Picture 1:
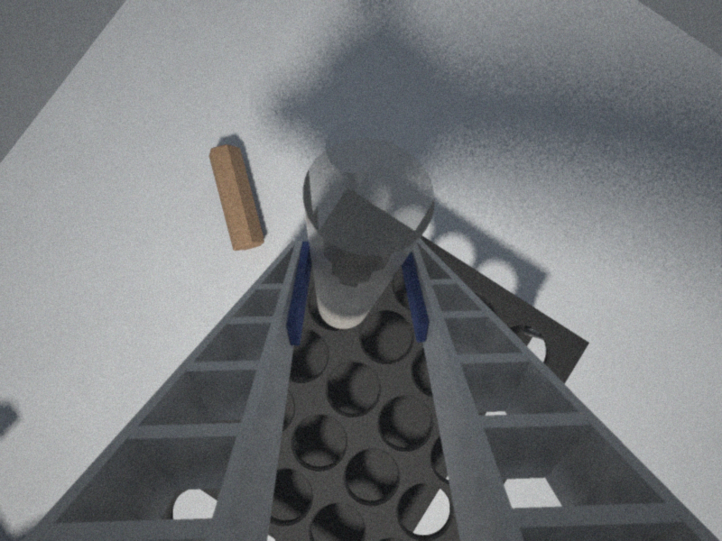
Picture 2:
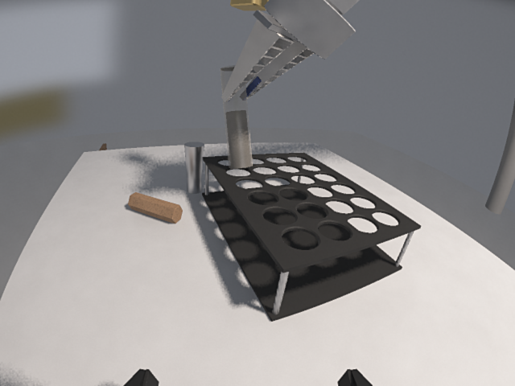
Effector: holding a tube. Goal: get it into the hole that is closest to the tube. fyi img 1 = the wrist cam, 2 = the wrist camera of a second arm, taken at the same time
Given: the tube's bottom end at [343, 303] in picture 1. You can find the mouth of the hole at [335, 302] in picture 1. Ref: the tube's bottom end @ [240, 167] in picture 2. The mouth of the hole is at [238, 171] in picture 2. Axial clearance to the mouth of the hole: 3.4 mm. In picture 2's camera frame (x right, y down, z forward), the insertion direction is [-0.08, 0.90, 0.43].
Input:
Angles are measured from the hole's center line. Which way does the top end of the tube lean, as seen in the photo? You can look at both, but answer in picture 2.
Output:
Left
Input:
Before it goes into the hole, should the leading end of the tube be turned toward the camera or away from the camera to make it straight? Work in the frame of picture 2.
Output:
away
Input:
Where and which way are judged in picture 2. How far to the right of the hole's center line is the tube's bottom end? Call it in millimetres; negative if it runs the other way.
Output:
3
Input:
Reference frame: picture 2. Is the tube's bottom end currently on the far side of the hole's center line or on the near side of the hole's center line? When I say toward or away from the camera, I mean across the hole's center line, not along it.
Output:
Far side
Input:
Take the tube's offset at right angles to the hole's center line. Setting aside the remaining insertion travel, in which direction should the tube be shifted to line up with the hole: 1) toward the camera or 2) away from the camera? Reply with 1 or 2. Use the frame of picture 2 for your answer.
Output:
1
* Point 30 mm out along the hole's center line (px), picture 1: [330, 307]
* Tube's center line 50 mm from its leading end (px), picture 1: [349, 277]
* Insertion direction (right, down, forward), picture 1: [-0.01, 0.05, 1.00]
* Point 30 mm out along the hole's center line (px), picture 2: [240, 145]
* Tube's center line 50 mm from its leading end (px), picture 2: [236, 123]
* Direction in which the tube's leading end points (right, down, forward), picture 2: [0.09, 0.97, 0.22]
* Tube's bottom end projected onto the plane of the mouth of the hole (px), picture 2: [240, 170]
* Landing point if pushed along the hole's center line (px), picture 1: [343, 302]
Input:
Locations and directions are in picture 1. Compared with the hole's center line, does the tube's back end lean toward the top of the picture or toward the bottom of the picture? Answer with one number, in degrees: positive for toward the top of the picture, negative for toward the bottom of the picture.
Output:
15.0
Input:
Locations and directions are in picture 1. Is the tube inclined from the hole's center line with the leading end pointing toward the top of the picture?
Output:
No
